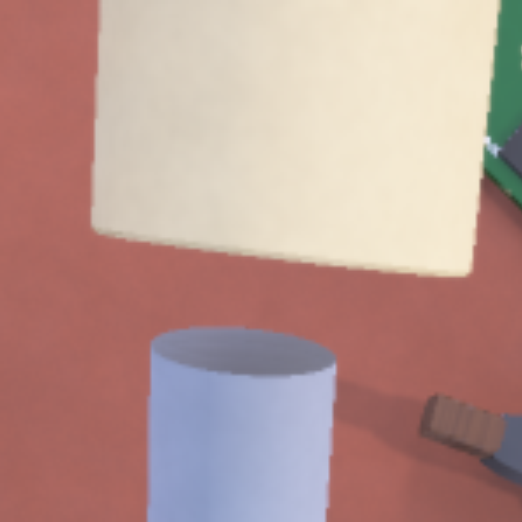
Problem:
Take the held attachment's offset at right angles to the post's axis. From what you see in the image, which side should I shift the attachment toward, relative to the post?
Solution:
The left

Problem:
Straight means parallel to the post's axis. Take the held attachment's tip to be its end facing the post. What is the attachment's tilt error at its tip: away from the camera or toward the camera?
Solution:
The tip is off by 10.0° toward the camera.

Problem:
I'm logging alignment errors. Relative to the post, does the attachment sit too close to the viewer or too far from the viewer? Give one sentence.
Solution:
It sits too close to the viewer.
